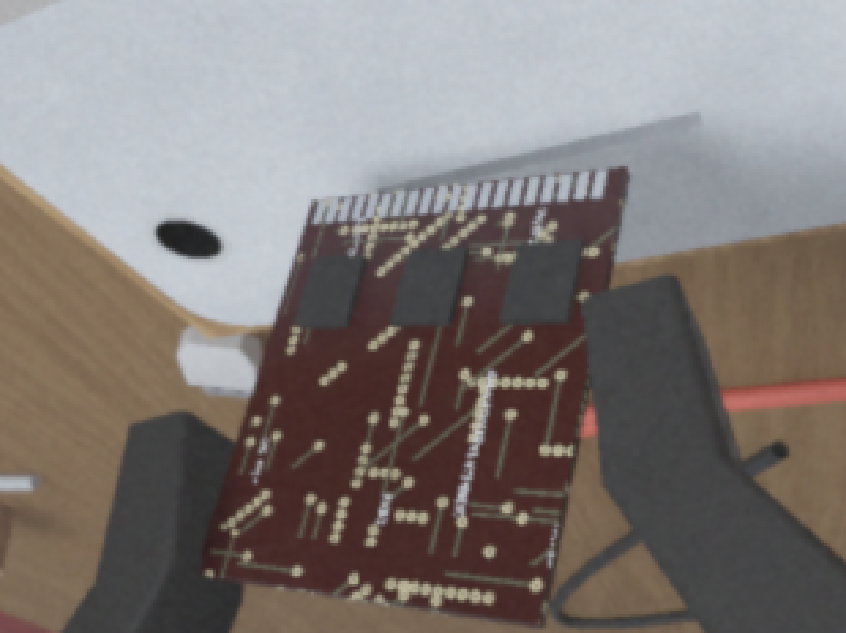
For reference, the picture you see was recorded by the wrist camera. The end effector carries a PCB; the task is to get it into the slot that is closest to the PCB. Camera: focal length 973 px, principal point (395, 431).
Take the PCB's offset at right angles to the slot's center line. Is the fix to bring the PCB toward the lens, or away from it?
Away from the lens, 4.5 mm.
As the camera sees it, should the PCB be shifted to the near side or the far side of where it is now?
the far side
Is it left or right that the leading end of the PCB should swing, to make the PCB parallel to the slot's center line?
Left
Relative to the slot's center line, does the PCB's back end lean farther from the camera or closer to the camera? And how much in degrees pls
4 degrees farther
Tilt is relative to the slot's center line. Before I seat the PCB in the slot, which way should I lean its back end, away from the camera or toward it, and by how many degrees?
Toward the camera, by 4 degrees.
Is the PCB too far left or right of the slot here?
left
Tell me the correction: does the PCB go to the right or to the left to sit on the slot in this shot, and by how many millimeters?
To the right, 8.4 millimeters
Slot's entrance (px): (528, 159)
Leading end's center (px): (457, 187)
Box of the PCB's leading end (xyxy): [313, 165, 629, 205]
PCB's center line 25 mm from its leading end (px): (410, 370)
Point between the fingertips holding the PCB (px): (395, 389)
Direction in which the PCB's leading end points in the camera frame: [0.24, -0.92, 0.32]
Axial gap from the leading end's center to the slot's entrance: 8.8 mm
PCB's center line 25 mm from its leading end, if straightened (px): (436, 368)
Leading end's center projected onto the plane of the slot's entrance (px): (464, 130)
